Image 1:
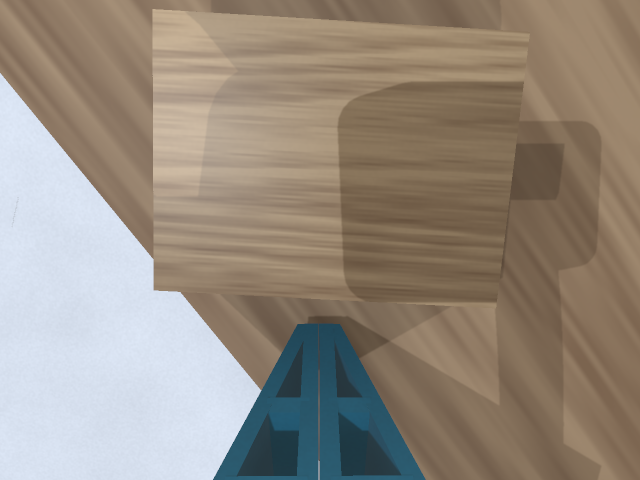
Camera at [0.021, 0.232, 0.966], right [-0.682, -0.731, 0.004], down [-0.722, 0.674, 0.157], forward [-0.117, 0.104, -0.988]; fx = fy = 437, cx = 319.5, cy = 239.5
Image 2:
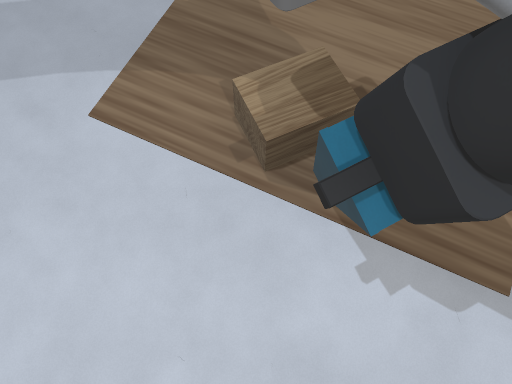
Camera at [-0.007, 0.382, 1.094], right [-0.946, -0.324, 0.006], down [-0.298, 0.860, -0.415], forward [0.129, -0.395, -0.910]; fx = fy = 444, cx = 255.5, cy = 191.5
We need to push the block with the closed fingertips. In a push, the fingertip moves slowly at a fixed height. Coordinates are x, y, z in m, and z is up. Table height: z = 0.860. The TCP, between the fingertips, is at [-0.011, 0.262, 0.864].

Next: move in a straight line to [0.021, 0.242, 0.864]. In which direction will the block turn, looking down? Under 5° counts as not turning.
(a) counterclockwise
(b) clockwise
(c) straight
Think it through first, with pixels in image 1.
The push goes from [318, 351] to [289, 200].
In image 1, it goes mostly up.
The center of mass is at [330, 167].
The push's line passes left of the center of mass.
Pushing up, left of the center of mass, turns it clockwise.
Answer: b
